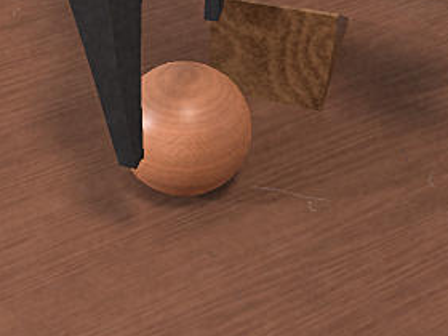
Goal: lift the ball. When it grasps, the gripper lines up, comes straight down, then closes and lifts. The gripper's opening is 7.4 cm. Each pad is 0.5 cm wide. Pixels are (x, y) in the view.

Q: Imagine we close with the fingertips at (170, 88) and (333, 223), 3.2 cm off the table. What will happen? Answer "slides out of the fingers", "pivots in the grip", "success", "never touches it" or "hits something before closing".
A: hits something before closing
